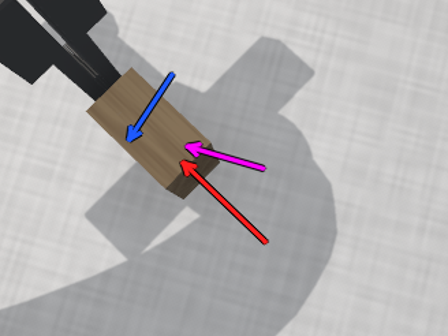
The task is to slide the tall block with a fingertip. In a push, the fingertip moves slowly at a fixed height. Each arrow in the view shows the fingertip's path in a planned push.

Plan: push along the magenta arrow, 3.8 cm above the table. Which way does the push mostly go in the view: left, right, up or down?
left

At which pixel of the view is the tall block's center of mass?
(160, 139)

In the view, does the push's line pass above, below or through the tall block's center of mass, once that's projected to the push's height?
Through it

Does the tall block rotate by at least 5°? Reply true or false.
false
